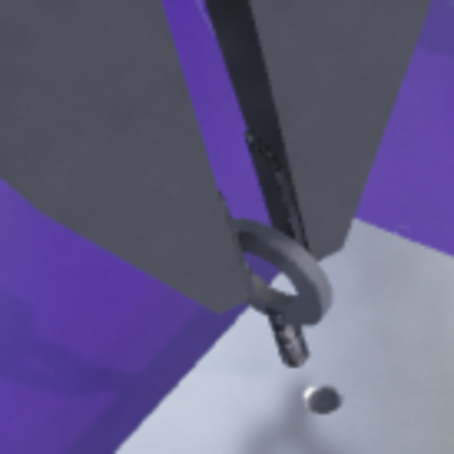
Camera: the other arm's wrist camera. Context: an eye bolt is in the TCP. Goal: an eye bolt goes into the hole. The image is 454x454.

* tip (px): (295, 357)
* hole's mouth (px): (323, 399)
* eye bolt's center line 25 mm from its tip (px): (257, 235)
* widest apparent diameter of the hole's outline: 34 px
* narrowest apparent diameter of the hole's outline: 26 px
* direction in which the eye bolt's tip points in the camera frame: [0.31, 0.67, 0.67]
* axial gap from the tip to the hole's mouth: 3.2 mm
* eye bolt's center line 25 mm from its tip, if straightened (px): (282, 224)
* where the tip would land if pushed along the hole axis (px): (297, 372)

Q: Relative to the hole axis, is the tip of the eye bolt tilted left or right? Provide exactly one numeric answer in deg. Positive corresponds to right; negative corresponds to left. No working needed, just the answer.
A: +8

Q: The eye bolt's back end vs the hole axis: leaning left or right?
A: left

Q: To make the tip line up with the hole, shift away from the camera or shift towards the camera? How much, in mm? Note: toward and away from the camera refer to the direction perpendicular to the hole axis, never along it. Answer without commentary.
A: towards, 5.1 mm

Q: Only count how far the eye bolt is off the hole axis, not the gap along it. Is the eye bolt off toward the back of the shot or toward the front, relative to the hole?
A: Toward the back

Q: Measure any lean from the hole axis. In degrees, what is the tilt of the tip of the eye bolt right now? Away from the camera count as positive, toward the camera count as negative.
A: +3°

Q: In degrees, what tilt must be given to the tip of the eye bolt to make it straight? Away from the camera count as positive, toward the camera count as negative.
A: -3°
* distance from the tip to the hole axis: 6.0 mm
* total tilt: 8°
